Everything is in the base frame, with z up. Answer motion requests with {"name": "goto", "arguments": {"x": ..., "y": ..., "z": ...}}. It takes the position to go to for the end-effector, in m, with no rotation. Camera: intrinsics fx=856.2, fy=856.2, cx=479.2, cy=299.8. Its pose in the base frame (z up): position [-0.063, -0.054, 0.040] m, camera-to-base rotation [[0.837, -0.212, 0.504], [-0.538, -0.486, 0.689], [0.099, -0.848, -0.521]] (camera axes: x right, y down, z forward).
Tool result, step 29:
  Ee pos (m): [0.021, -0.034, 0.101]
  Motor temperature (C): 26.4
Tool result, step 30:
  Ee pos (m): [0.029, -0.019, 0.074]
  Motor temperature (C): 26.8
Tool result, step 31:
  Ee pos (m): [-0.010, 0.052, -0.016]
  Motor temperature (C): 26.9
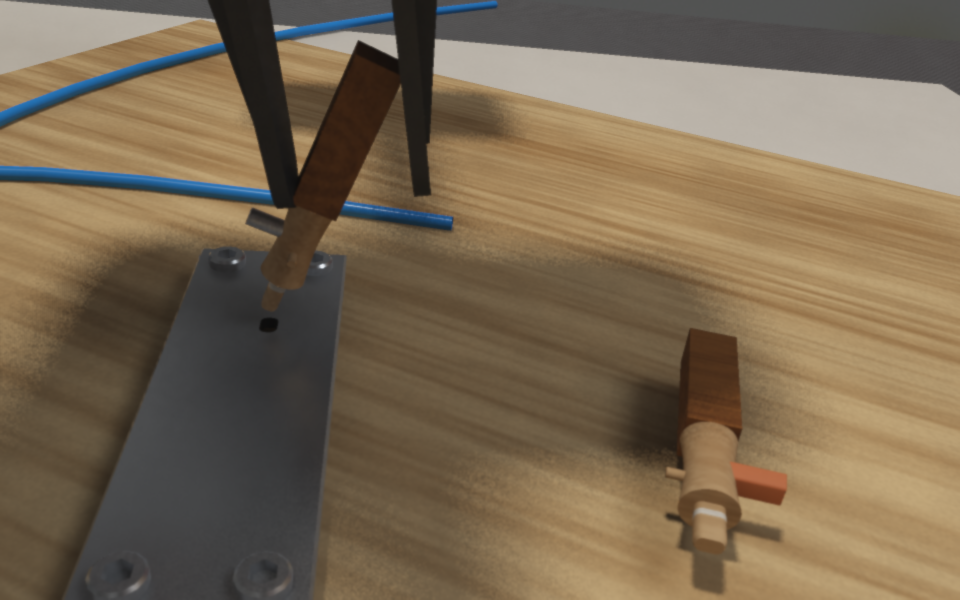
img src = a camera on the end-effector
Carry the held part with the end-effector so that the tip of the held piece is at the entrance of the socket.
{"name": "goto", "arguments": {"x": -0.010, "y": 0.051, "z": -0.019}}

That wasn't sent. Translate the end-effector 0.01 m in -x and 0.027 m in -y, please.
{"name": "goto", "arguments": {"x": -0.020, "y": 0.025, "z": -0.016}}

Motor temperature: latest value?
26.9 C
